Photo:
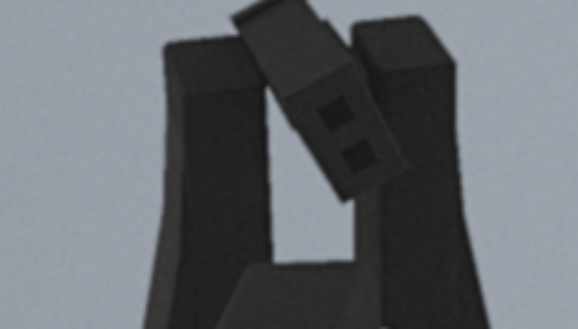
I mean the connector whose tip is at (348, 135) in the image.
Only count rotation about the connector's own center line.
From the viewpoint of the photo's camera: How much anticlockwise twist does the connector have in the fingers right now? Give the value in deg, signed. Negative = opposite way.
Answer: +24
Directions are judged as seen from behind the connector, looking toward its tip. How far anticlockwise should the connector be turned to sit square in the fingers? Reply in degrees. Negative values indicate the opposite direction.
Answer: +24
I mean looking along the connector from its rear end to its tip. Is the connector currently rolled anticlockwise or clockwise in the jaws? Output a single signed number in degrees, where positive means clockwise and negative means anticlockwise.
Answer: +24
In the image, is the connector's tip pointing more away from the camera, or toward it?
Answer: toward
